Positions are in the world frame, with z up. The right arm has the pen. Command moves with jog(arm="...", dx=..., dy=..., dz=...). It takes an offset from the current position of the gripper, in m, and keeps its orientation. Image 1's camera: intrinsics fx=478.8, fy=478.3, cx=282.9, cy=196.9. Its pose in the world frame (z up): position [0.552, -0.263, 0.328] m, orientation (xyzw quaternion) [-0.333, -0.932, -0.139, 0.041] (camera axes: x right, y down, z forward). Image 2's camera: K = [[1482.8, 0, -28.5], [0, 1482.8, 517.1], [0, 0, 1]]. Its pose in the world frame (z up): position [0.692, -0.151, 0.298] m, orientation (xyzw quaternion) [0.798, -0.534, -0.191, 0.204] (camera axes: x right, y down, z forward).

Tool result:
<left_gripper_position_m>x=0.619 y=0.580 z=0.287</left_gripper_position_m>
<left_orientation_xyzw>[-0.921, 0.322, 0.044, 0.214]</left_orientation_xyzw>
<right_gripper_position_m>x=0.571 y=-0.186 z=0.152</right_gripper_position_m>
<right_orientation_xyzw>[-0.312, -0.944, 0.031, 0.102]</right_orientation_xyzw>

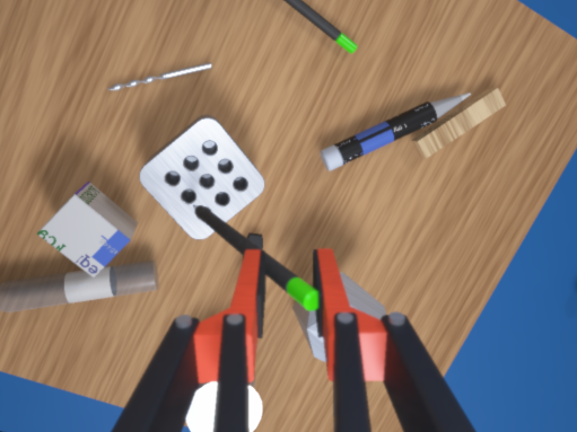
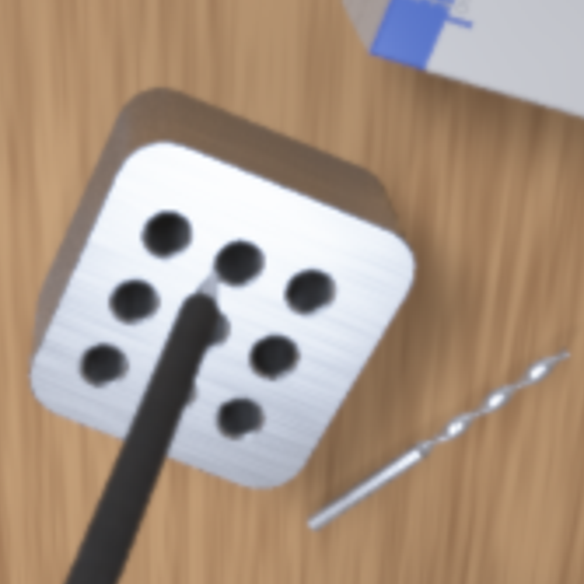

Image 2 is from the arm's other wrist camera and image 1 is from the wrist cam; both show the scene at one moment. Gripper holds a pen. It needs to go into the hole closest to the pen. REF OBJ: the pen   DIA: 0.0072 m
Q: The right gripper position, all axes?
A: x=0.571 y=-0.186 z=0.152
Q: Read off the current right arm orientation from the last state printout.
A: [-0.312, -0.944, 0.031, 0.102]
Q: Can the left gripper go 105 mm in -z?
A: jog(arm="left", dx=0.000, dy=0.000, dz=-0.105)
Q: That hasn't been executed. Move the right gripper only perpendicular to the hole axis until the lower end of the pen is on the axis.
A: jog(arm="right", dx=0.000, dy=-0.005, dz=0.000)
